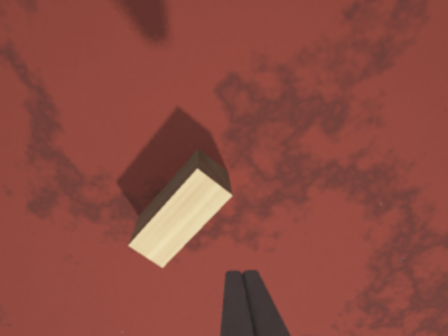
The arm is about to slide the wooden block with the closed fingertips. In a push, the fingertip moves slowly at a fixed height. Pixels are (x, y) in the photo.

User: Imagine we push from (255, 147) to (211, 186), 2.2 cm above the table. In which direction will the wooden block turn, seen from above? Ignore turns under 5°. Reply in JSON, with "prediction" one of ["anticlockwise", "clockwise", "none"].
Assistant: {"prediction": "none"}
